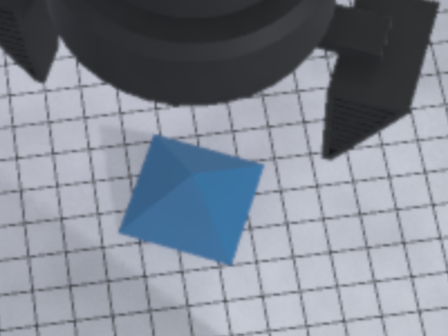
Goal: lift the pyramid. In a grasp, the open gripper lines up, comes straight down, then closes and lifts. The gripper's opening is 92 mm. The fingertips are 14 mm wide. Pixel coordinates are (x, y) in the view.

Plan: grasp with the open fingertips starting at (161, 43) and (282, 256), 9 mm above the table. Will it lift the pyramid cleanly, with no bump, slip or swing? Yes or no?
No
